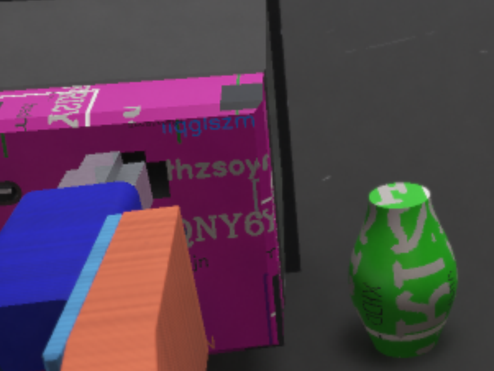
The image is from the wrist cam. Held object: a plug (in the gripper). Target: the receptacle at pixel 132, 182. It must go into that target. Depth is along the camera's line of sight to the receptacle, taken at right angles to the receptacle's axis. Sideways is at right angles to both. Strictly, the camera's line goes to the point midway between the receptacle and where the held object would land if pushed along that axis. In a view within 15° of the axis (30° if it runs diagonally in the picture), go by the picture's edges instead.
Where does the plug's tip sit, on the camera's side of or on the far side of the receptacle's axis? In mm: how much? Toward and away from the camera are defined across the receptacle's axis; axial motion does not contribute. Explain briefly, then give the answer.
Leading end at [111, 184], receptacle at [132, 182]
Gap along the axis ≈ 21.5 mm
Pushed straight in, it lands at [127, 134]
Its miss has a component of 45.3 px towards the camera
Scale that way ≈ 5.4 px/mm
Offset = 45.3 / 5.4 = 8.4 mm
Answer: 8.4 mm to the camera's side
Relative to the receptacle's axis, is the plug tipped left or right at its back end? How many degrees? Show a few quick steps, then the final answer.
Leading end at [111, 184]
30 mm back along its center line: [61, 286]
If it were straight, that would be at [81, 279]
The difference has a component of 16.9 px left
At about 8.18 px/mm, that's 16.9 / 8.18 = 2.1 mm
Its back end leans asin(2.1 / 30) = 4° that way, so its leading end points right
Answer: 4° left
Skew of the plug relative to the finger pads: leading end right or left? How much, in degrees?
0°
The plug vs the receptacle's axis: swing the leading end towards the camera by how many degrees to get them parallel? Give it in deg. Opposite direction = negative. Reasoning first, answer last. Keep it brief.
If it were straight, the plug would be seen about 25° from end-on
It's seen about 28° from end-on
Its back end leans 28 - 25 = 3° away from the camera, so its leading end points towards the camera
Answer: -3
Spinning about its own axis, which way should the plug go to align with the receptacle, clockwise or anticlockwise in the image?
It should go clockwise.
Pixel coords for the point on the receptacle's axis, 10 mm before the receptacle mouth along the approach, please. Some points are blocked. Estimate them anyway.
[126, 206]
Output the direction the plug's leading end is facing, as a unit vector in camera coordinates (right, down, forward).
[-0.11, -0.36, 0.93]
